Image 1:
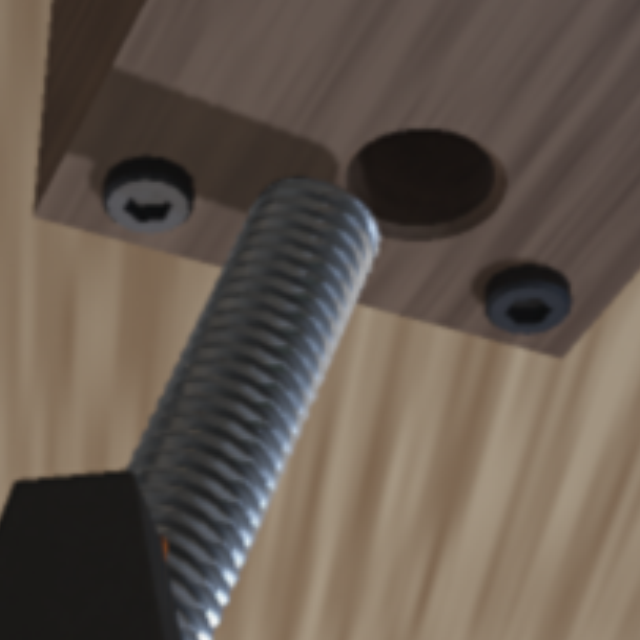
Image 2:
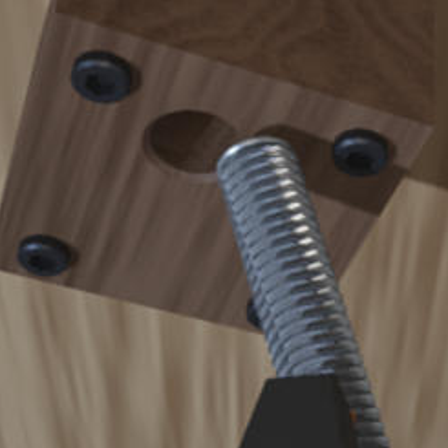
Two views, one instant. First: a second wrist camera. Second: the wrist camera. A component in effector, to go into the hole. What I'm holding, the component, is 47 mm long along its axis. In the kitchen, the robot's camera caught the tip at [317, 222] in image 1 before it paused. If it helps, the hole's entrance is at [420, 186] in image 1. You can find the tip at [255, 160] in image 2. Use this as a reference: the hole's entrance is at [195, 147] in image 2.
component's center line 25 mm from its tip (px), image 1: [176, 533]
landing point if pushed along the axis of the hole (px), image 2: [257, 143]
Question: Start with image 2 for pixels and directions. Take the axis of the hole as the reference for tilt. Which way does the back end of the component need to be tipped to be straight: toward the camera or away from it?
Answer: The back end needs to be tipped toward the camera.
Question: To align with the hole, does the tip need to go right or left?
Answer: left
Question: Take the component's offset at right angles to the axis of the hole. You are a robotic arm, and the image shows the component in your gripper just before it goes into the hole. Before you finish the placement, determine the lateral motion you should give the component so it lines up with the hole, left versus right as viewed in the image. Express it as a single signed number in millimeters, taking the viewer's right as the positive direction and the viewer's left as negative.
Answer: -5.9 mm
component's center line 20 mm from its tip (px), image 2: [308, 332]
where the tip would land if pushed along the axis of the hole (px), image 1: [317, 193]
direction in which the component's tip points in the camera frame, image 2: [-0.30, -0.83, 0.47]
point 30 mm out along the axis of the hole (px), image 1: [435, 617]
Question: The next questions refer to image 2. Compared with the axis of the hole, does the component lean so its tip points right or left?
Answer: left
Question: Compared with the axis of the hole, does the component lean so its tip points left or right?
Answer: left
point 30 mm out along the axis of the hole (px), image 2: [159, 405]
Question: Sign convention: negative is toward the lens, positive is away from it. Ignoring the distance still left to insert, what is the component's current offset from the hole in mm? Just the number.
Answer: -1.8
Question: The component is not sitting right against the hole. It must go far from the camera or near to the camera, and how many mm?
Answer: Far from the camera, by 1.8 mm.
